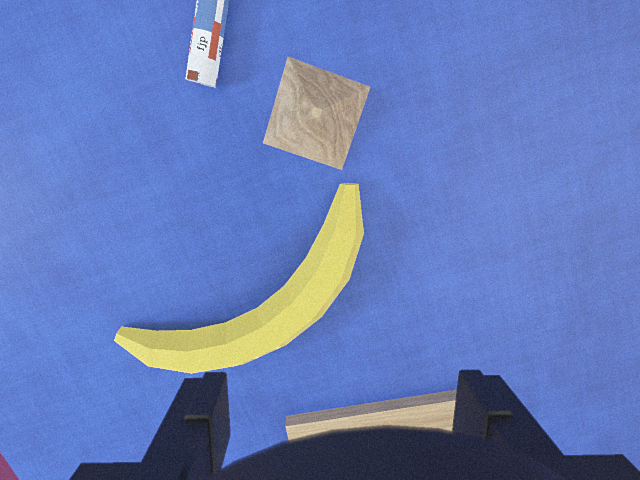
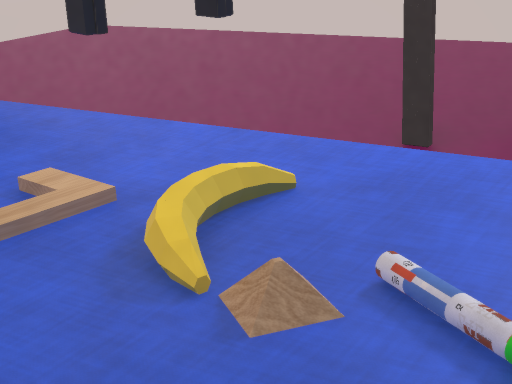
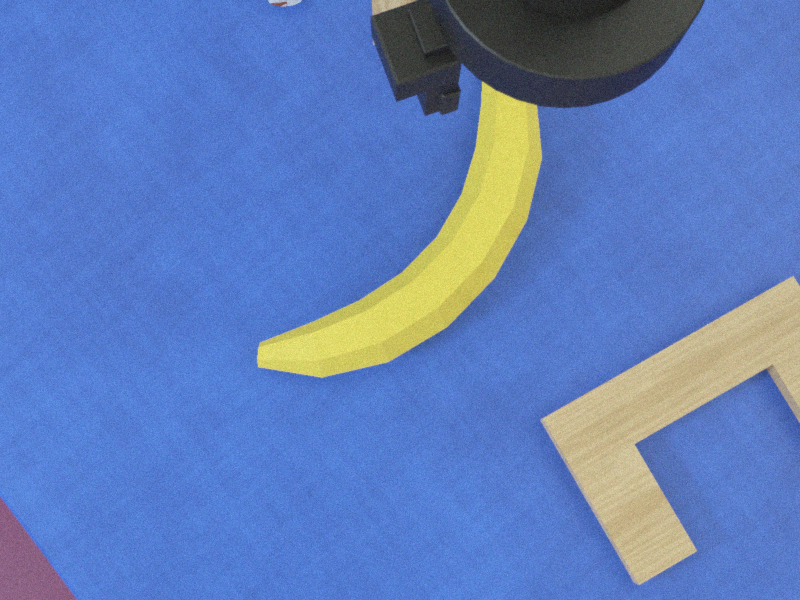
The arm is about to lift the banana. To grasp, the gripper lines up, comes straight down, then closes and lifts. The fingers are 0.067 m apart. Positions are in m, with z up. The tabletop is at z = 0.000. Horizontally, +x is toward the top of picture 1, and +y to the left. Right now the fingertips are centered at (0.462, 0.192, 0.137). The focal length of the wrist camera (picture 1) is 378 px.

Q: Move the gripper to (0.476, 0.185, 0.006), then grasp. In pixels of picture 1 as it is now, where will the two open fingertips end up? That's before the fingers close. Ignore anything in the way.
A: (283, 241) and (390, 242)

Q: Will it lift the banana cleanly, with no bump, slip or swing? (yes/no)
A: yes
